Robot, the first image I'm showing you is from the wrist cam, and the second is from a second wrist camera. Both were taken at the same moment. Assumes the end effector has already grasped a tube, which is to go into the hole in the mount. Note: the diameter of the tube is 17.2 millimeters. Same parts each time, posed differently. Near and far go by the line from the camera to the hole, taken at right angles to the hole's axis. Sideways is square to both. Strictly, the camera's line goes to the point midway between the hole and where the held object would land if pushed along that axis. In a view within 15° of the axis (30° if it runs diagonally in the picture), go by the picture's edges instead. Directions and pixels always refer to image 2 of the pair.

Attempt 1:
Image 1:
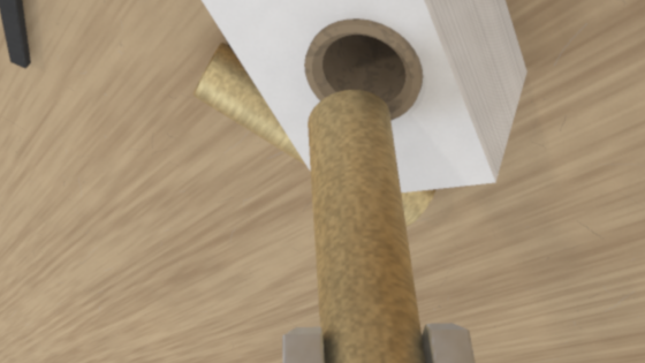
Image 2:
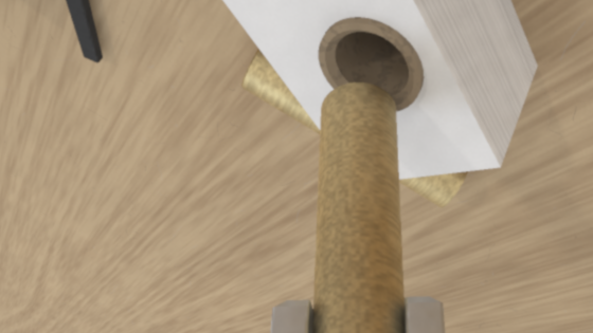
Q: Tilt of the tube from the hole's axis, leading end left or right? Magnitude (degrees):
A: 19° left
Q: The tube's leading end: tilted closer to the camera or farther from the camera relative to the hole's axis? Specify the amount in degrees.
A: 9° farther
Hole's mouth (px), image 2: [368, 71]
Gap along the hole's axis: 7 mm

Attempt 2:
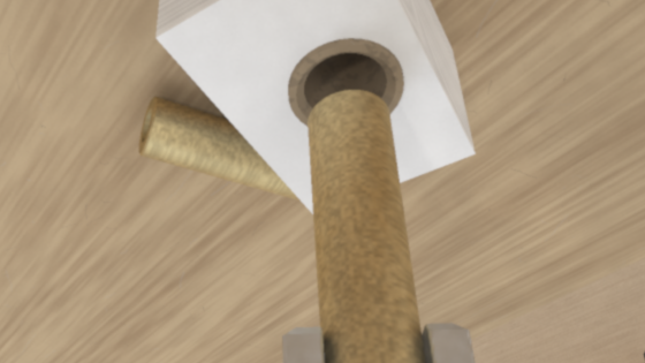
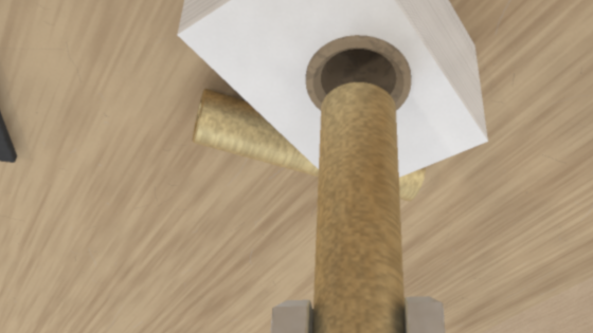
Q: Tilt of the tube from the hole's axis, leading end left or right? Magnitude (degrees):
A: 0°
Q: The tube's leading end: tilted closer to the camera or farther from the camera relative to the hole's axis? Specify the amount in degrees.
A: 0°
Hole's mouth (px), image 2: [358, 85]
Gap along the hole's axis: 9 mm

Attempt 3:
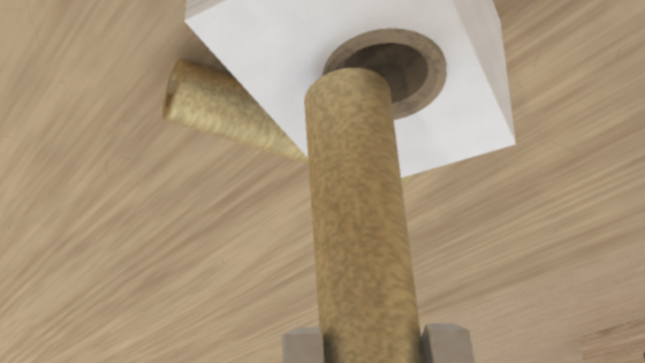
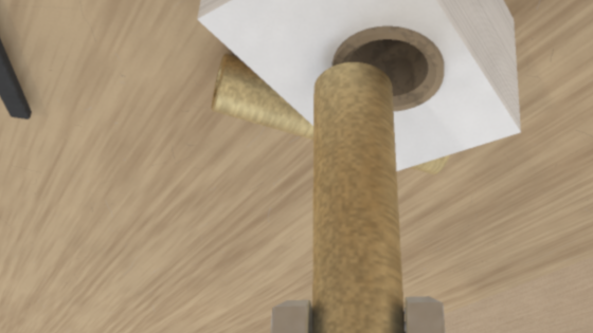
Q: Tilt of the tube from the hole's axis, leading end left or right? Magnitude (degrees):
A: 4° left
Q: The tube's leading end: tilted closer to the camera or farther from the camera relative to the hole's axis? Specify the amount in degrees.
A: 0°
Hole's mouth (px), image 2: [387, 75]
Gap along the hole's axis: 4 mm

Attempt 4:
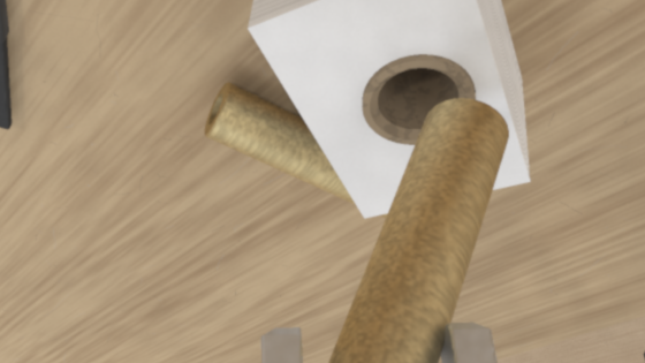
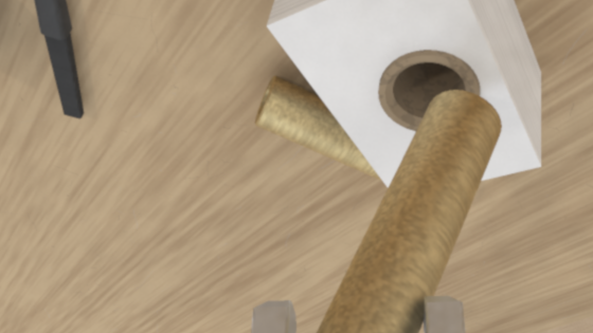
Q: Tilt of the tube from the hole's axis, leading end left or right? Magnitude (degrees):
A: 15° right
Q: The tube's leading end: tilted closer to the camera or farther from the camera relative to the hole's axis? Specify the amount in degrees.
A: 0°
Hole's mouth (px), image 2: [428, 96]
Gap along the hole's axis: 14 mm

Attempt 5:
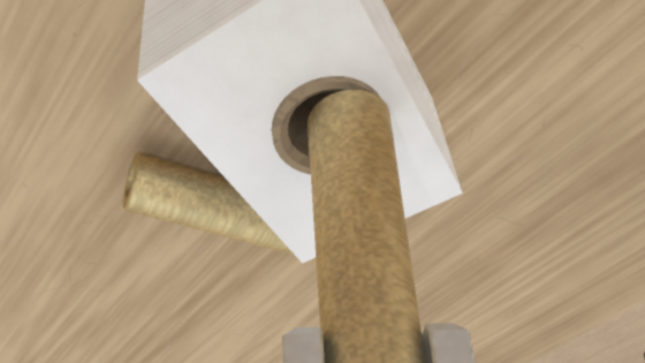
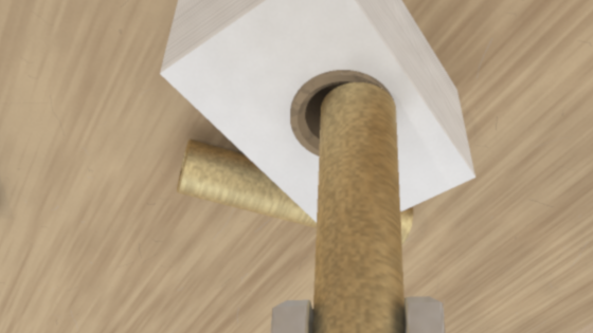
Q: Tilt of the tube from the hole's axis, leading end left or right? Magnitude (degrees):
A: 2° right
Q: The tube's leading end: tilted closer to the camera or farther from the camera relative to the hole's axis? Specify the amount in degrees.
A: 7° closer
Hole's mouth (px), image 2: [343, 120]
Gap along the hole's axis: 1 mm

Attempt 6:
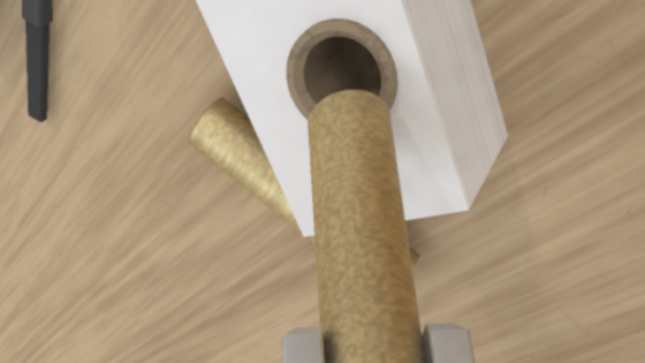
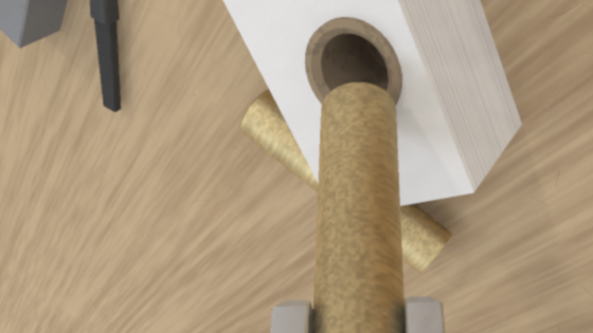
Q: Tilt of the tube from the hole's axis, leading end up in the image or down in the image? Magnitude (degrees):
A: 32° up
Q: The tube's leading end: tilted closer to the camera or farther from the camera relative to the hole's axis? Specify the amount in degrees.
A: 8° farther
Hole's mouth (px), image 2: [350, 75]
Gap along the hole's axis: 6 mm
